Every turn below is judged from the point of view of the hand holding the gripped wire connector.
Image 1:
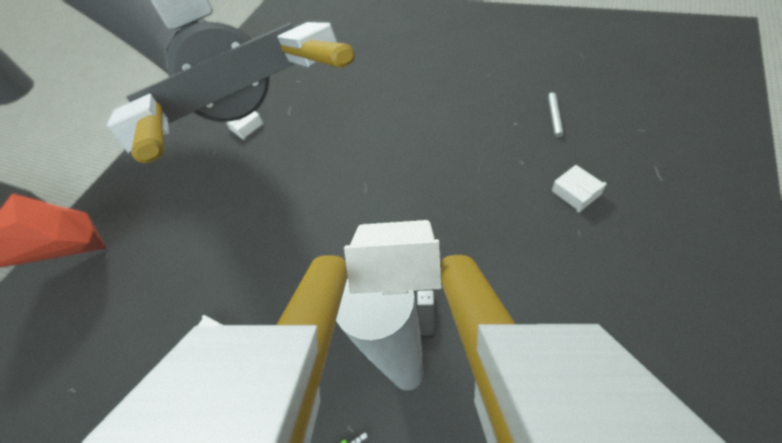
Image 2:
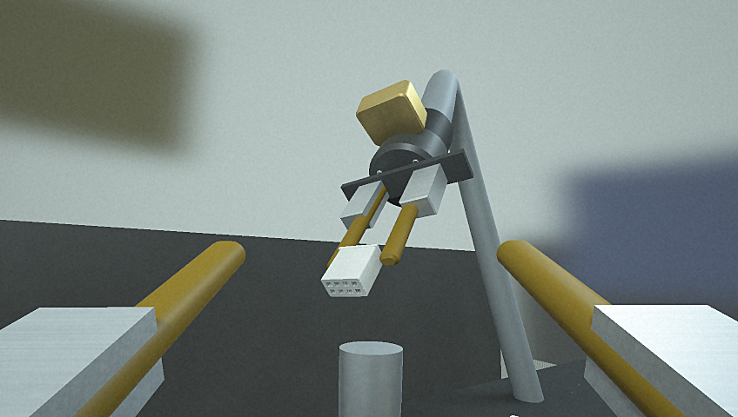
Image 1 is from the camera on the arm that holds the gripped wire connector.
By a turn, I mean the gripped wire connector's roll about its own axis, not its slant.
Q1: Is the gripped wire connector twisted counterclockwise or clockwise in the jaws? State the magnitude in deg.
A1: counterclockwise, 4°
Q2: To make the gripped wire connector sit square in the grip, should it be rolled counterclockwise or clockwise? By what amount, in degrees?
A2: clockwise, 4°
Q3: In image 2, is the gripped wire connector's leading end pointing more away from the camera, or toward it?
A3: toward
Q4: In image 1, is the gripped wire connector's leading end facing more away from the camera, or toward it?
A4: away
